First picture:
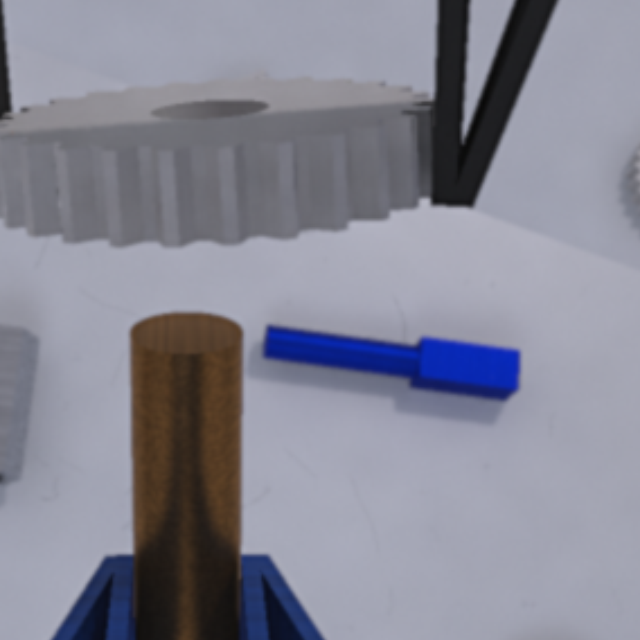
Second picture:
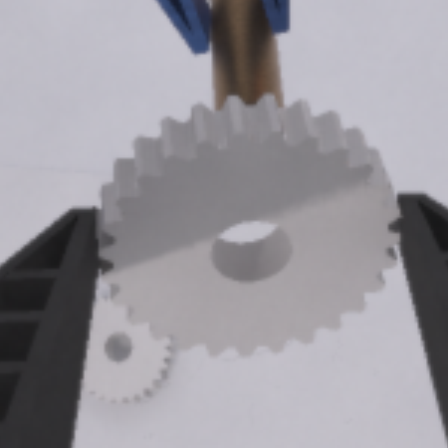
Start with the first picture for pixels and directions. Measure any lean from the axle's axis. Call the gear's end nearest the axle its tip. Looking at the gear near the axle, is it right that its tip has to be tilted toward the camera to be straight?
No
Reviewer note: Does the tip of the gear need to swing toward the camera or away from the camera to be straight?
The tip needs to swing 4.4° away from the camera.
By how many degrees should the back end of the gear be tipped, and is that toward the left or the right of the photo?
3.6°, toward the right.
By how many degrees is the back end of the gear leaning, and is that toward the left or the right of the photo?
3.6°, toward the left.
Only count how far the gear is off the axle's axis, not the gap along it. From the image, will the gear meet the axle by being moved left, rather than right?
Yes
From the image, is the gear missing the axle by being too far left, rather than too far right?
No
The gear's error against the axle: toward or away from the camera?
Away
